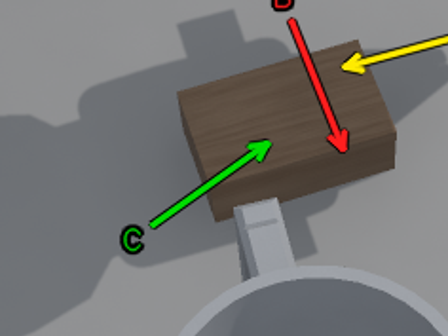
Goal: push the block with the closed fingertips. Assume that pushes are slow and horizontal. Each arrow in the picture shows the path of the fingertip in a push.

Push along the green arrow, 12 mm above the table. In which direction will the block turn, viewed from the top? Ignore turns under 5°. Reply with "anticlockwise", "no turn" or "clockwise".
no turn

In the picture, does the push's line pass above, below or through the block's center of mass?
Through it

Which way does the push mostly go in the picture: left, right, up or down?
right

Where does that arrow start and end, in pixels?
From (152, 224) to (267, 143)
